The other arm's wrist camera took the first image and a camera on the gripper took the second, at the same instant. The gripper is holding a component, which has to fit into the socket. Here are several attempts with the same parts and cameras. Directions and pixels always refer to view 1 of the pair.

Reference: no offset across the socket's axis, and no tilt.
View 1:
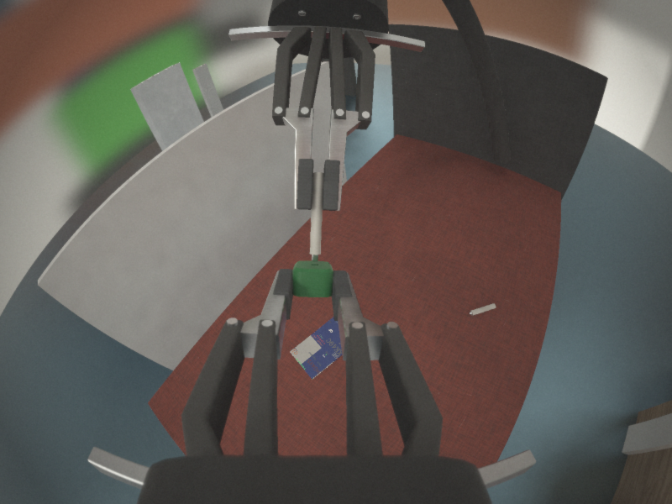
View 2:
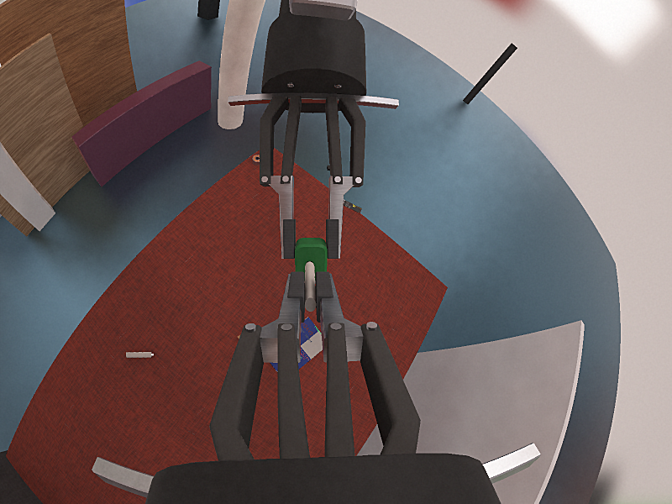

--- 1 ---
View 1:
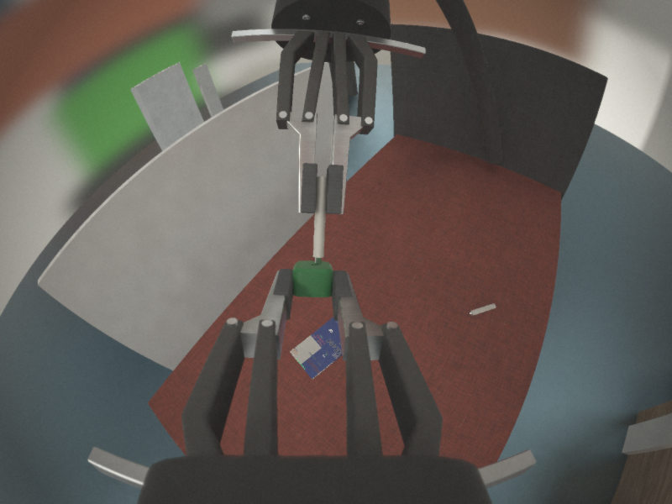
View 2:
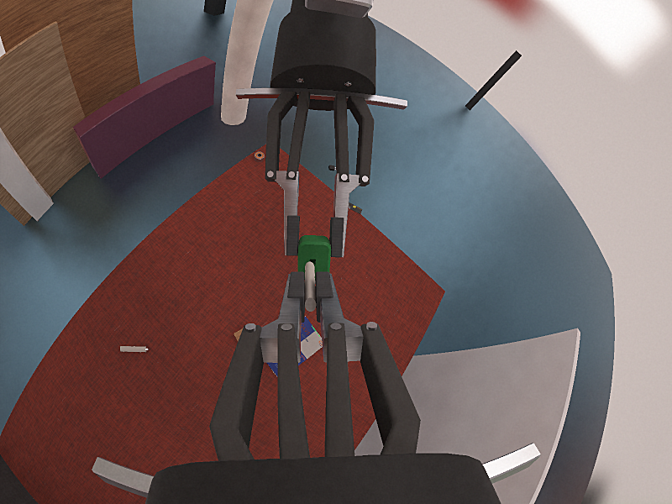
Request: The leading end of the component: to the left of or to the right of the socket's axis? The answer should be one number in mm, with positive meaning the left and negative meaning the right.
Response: -2

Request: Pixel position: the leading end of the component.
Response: (318, 263)

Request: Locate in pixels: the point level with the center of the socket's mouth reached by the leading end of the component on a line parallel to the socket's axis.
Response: (318, 264)

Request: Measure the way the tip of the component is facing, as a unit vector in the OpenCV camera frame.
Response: [-0.05, 0.99, 0.16]

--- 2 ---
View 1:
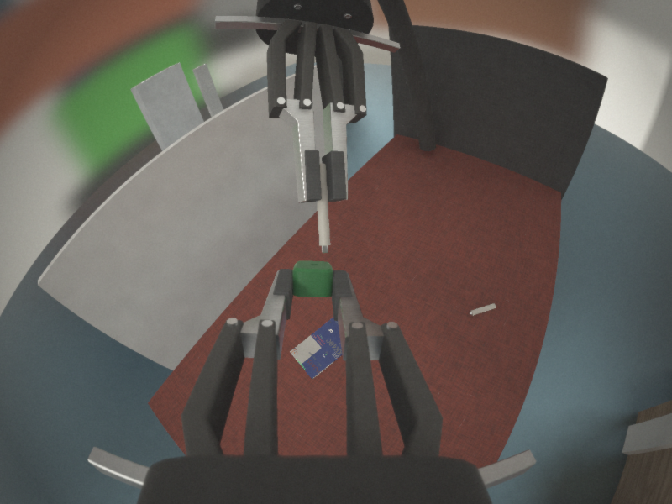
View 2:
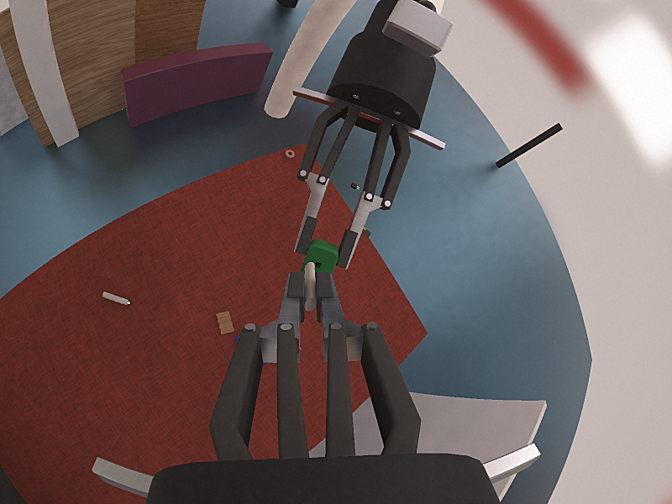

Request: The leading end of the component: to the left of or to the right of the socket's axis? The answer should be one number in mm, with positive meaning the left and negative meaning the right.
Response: -6

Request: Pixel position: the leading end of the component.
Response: (325, 252)

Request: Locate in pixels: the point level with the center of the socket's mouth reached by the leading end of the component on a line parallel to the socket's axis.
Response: (324, 265)

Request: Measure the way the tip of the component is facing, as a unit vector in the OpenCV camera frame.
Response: [0.05, 0.99, 0.16]

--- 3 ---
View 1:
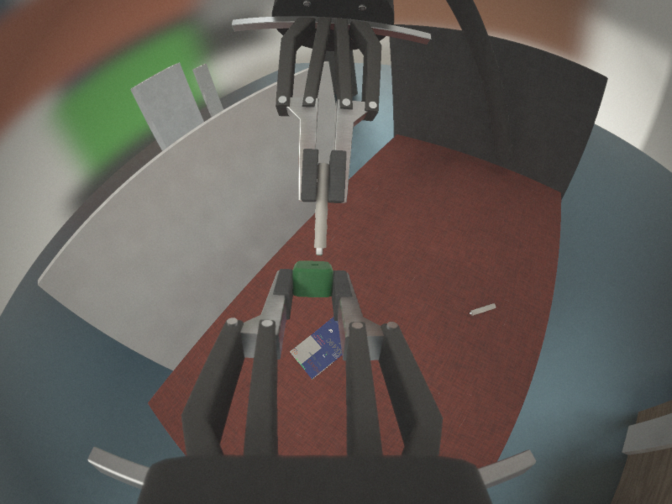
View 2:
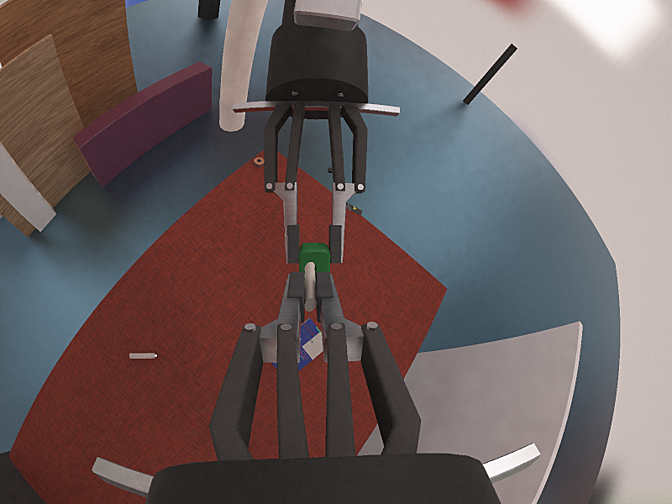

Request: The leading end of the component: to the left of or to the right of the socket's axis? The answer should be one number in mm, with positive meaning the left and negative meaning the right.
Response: -3

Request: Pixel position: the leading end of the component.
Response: (319, 255)

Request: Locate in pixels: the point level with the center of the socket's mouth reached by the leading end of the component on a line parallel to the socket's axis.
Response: (319, 266)

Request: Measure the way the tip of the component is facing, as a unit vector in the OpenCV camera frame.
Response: [-0.05, 0.99, 0.16]
